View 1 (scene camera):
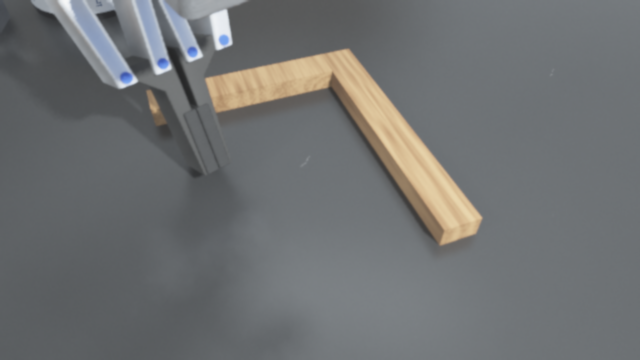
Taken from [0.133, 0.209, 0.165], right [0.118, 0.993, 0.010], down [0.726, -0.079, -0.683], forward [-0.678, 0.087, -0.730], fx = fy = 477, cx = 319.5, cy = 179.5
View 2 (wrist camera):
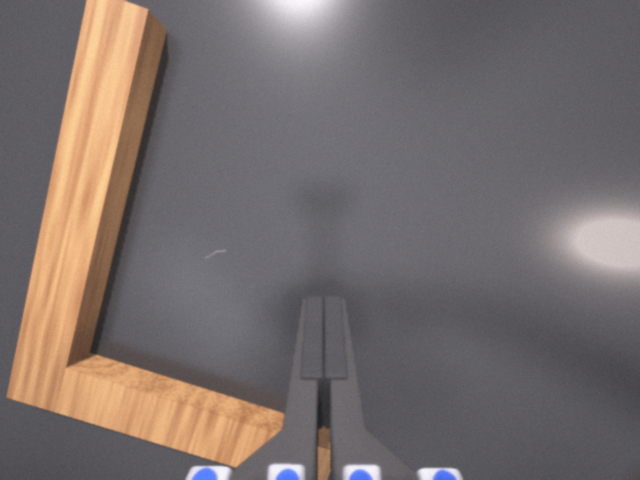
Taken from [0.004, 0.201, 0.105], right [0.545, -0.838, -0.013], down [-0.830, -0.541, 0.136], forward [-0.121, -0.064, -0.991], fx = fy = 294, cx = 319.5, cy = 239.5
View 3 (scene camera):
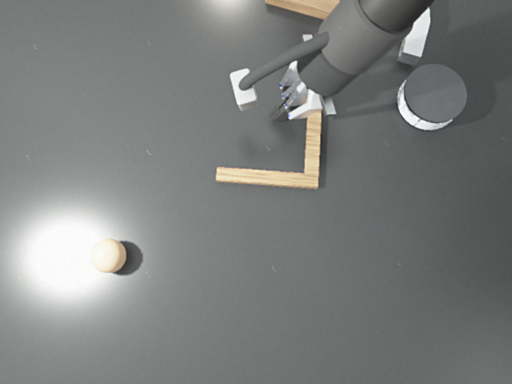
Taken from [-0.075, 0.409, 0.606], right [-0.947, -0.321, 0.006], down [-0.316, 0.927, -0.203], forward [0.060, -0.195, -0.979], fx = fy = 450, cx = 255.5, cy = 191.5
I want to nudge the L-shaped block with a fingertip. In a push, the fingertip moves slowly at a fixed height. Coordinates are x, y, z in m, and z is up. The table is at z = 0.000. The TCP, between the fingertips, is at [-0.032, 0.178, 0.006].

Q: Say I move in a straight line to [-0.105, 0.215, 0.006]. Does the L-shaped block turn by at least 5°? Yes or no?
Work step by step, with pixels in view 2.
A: The push goes from [323, 322] to [135, 424].
In view 2, it goes mostly left.
The center of mass is at [136, 309].
The push's line passes below the center of mass.
Pushing left, below the center of mass, turns it clockwise.
Answer: Yes

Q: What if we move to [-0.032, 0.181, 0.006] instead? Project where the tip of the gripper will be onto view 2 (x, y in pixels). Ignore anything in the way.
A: [315, 316]

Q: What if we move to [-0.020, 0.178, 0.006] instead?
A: [341, 296]

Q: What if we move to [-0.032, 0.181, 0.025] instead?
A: [314, 343]

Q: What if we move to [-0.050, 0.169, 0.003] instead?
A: [316, 369]
